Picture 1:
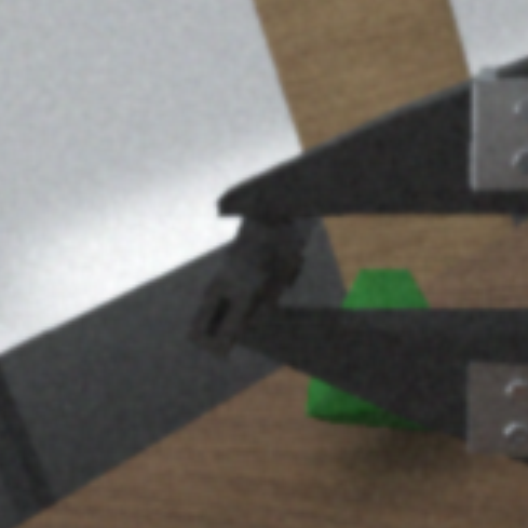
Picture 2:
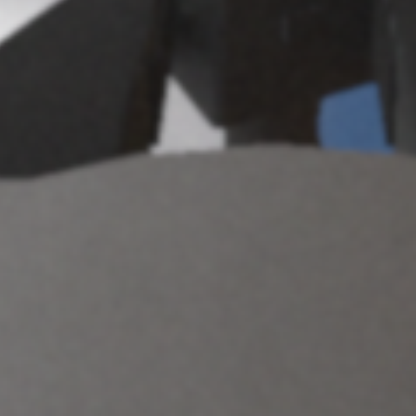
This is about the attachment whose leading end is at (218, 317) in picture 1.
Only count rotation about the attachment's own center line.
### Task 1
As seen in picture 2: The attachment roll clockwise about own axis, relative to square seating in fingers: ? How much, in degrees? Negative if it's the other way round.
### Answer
-28

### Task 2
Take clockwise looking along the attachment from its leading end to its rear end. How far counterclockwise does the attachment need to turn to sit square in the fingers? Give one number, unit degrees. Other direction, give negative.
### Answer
28
